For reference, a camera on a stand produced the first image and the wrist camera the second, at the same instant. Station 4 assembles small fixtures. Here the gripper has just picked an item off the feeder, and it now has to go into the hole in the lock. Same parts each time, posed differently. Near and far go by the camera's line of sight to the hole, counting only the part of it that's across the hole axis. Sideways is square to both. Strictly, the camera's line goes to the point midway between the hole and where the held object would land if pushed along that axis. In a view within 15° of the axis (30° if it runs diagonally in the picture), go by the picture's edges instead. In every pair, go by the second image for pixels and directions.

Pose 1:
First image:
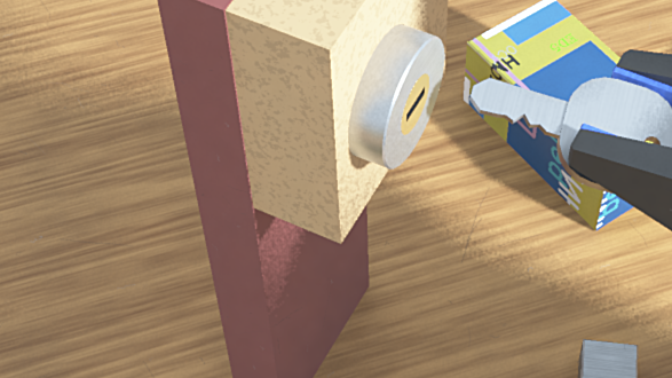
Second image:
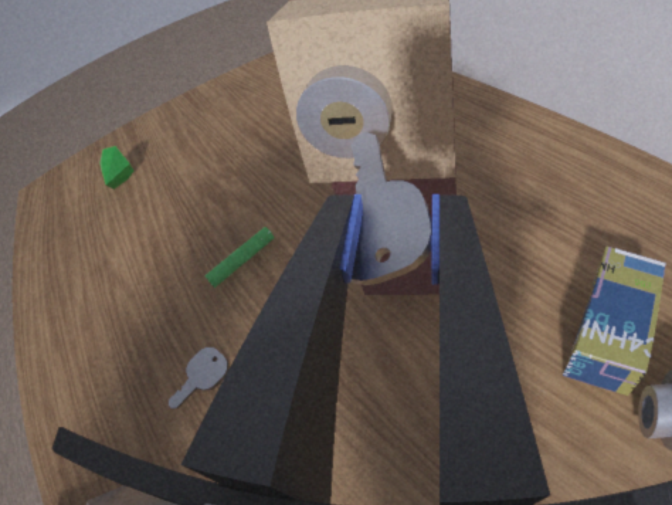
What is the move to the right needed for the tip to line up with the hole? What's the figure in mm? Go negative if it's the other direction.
-7.7

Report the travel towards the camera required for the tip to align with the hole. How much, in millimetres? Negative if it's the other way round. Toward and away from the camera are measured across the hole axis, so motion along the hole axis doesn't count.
-3.8

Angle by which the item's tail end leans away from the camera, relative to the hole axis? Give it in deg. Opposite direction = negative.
4

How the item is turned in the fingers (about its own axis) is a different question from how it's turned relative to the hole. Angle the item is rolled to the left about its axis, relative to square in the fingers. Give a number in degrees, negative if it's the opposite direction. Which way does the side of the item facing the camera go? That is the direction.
17

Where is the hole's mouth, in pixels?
(341, 120)

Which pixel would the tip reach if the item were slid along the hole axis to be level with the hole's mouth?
(367, 118)

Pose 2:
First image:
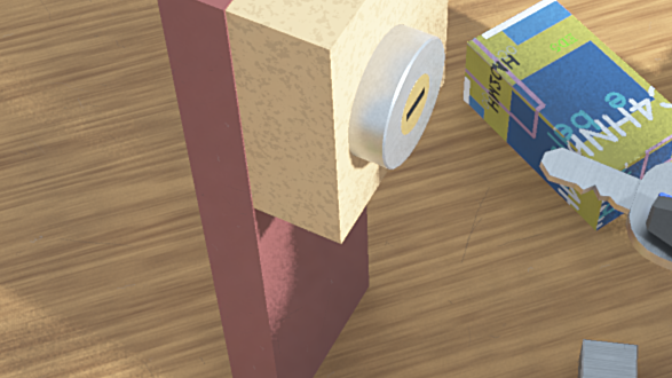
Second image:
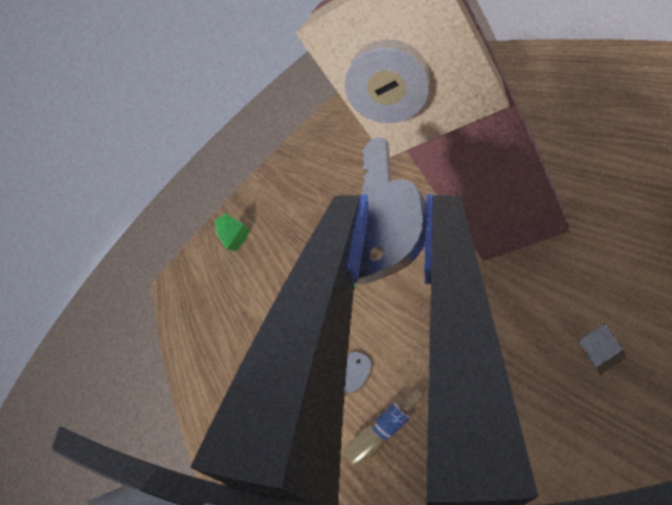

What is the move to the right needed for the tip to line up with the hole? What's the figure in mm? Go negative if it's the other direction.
0.0

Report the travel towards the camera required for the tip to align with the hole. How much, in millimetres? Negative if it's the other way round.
1.4

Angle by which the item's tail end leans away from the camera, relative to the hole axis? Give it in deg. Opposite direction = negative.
3

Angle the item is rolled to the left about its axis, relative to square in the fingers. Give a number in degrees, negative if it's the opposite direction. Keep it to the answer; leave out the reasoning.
29

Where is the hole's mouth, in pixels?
(386, 88)

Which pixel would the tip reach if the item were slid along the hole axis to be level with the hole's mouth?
(385, 91)

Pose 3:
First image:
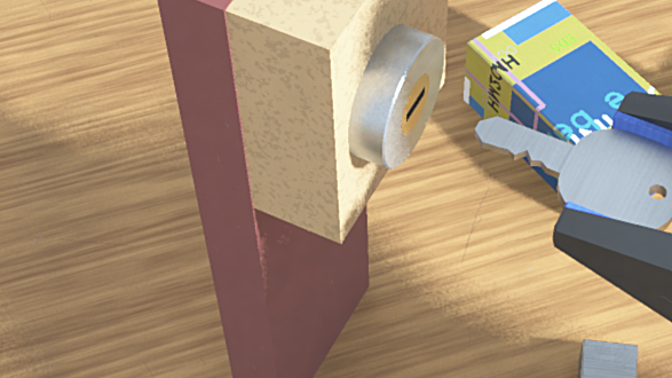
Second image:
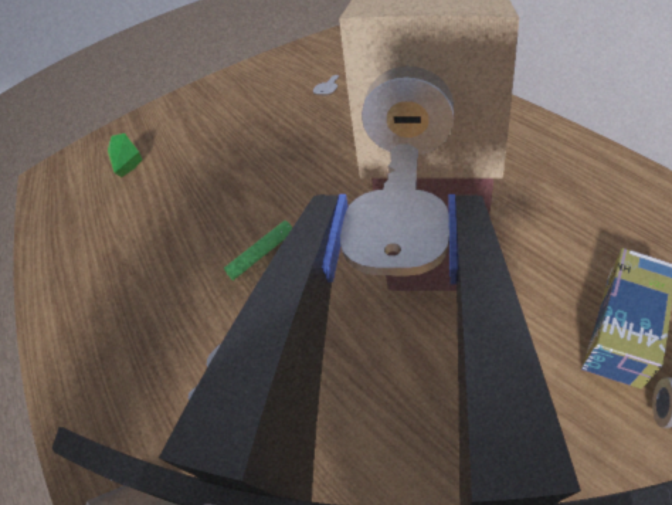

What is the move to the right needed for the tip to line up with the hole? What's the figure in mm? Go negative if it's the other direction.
0.0

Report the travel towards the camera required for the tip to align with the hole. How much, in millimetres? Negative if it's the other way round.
0.0

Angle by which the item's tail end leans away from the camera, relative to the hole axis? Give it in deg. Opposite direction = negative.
0

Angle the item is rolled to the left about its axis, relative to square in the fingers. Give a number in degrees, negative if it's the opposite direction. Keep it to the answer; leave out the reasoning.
0

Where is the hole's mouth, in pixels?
(407, 119)

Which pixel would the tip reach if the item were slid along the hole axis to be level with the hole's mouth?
(407, 119)

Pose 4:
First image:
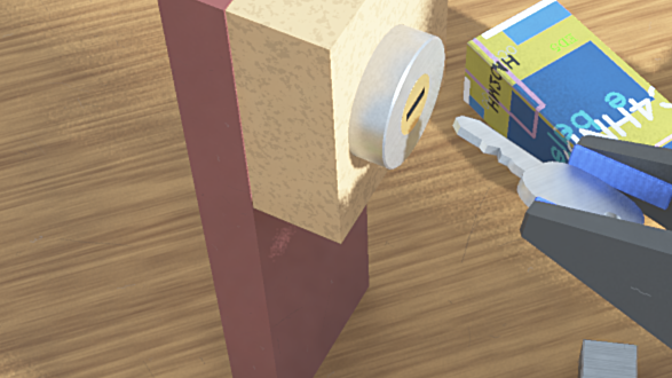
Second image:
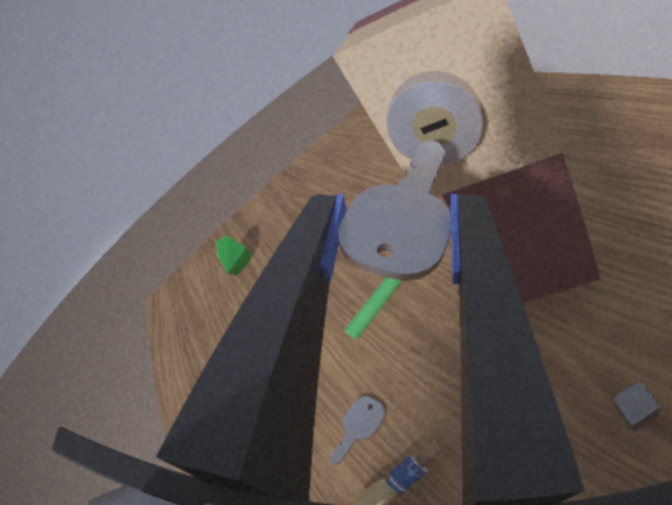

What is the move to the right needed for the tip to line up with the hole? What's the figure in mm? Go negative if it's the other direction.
-0.2

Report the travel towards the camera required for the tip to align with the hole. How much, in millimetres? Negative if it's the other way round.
0.1

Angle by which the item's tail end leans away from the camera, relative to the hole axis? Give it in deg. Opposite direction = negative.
8

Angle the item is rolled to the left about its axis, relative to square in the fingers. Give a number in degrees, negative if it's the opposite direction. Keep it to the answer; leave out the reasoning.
-5

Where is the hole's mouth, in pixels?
(434, 126)

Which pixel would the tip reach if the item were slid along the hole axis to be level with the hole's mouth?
(434, 126)
